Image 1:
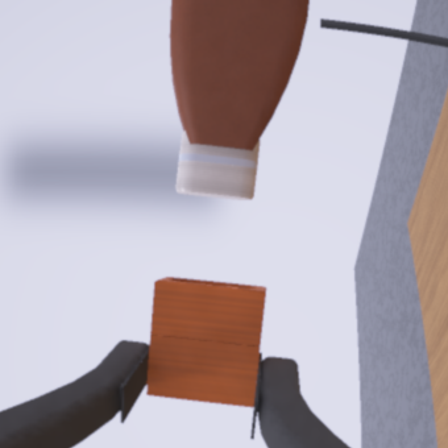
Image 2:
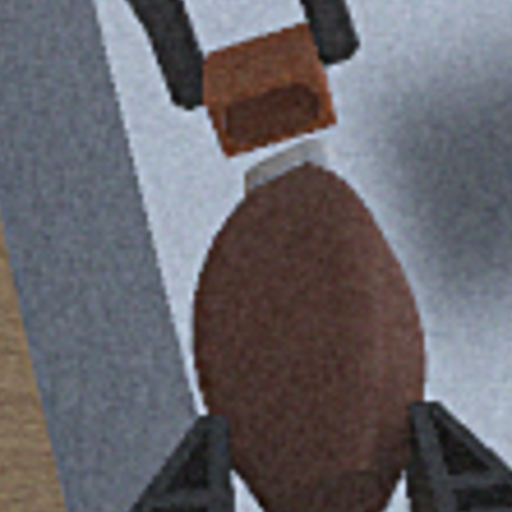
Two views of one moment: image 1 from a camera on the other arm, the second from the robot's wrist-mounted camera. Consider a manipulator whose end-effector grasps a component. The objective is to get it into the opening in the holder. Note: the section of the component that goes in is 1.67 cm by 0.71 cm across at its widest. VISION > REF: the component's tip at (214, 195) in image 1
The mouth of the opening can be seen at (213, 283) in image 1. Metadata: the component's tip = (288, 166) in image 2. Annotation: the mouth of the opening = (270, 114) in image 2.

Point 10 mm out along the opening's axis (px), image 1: (218, 235)
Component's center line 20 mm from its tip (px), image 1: (225, 105)
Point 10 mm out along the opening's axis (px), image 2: (273, 138)
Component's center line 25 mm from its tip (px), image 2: (297, 246)
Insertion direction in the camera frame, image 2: [0.02, -0.41, 0.91]
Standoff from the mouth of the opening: 18.3 mm
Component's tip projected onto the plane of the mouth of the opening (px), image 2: (283, 120)
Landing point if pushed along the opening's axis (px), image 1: (205, 281)
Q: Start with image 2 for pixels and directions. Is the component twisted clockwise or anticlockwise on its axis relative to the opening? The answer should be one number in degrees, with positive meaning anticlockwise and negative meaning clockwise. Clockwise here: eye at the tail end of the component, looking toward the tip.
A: 10
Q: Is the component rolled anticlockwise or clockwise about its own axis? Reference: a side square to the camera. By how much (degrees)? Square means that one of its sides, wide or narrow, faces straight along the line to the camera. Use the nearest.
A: Anticlockwise, 21 deg
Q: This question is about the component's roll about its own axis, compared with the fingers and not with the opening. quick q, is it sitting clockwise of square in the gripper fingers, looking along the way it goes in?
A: no
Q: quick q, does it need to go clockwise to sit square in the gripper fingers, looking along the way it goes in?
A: yes
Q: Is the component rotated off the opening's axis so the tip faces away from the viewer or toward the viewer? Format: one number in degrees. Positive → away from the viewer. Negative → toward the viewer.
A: -1
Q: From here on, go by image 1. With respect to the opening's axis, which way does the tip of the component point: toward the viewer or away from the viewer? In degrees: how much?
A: Toward, 1 deg
